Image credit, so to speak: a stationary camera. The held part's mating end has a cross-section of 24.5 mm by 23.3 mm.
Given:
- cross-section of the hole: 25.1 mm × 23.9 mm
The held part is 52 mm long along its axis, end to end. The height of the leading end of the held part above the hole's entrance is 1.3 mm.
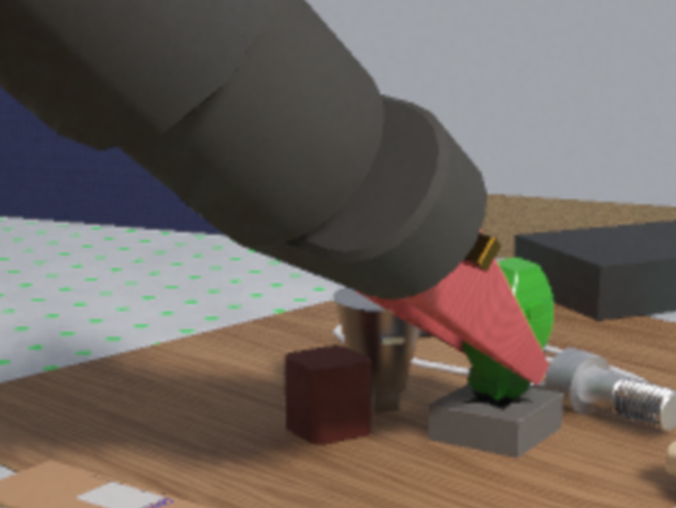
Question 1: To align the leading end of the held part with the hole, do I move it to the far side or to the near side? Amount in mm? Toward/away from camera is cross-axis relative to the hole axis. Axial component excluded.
Hard to tell from this view: somewhere between 12.0 mm to the near side and 2.0 mm to the far side. A closer look or another angle would help.

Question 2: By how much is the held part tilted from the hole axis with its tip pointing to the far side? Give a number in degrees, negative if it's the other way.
+3.3

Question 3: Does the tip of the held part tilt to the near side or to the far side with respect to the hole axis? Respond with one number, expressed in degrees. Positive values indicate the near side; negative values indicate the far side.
-3.3

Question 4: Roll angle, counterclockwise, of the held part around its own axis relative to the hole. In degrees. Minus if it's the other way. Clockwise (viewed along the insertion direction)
-11.2

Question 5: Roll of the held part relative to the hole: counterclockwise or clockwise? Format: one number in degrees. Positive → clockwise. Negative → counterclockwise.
+11.2

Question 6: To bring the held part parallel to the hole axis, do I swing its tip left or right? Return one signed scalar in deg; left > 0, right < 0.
-6.1

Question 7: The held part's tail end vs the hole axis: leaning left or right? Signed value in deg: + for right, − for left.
+6.1
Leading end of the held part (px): (497, 391)
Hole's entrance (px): (496, 398)
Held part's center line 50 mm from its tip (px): (515, 268)
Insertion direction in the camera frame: [-0.01, 0.92, 0.38]
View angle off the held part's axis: 69.0°
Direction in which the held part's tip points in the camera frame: [-0.11, 0.89, 0.44]
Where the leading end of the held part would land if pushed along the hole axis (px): (496, 394)
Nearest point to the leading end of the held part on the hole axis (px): (496, 395)
